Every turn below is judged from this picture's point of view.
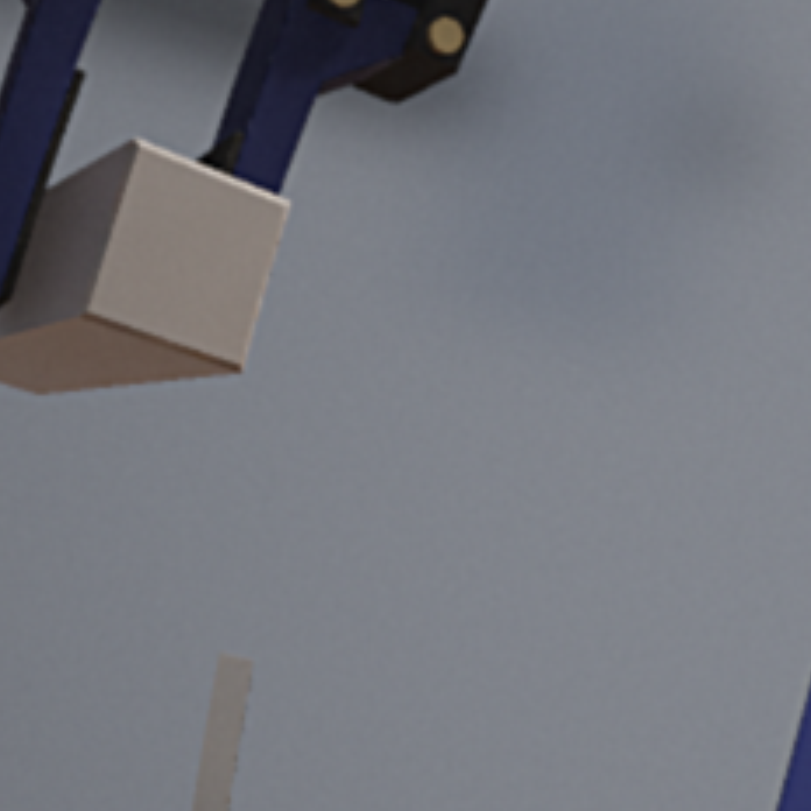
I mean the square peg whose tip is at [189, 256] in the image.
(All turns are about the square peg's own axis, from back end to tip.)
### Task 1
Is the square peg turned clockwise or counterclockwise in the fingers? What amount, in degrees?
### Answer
0°
